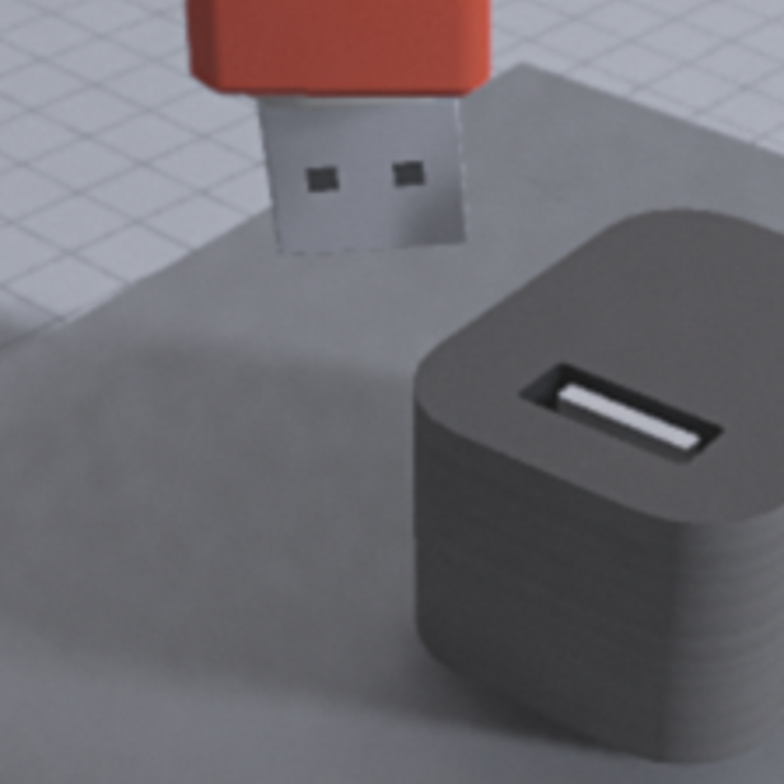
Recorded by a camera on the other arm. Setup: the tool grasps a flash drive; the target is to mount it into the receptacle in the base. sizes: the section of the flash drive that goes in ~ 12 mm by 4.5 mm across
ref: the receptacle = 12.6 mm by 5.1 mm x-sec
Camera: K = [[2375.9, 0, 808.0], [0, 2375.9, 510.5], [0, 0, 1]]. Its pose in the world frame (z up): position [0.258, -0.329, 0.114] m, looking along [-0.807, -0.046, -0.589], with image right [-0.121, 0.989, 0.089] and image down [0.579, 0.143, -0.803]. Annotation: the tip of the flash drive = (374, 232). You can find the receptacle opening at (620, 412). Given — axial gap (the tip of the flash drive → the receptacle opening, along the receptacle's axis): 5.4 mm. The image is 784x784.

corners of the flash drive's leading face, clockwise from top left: (279, 218), (466, 206), (469, 245), (278, 258)
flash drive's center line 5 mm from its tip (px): (366, 166)
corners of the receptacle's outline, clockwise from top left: (514, 395), (561, 360), (728, 428), (684, 467)
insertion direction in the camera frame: [-0.09, 0.80, 0.59]
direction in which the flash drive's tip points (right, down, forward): [-0.02, 0.75, 0.66]
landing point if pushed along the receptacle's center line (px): (375, 303)
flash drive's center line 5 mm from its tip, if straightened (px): (372, 162)
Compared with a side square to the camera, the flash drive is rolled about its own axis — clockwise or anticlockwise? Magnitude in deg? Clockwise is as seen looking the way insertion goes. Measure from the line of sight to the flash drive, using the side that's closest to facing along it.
clockwise, 3°
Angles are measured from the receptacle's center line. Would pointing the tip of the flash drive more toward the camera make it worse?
No
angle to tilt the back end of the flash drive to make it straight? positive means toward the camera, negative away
-5°
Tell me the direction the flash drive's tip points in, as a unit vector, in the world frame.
[-0.10, 0.05, -0.99]
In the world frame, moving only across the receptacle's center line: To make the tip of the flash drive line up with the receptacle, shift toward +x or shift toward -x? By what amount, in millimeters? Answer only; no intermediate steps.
+x, 8.4 mm
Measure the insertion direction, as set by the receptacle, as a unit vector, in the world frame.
[0.00, 0.00, -1.00]
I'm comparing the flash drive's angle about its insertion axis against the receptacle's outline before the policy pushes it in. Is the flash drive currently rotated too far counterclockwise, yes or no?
Yes.
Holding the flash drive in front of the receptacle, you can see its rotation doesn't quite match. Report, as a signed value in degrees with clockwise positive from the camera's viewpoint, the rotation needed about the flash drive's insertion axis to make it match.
+39 degrees
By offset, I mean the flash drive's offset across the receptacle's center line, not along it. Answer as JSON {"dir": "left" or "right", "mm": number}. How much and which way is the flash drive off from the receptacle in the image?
{"dir": "left", "mm": 15.6}
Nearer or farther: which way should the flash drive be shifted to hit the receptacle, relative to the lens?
Nearer
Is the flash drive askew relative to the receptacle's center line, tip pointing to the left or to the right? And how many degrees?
right, 4°
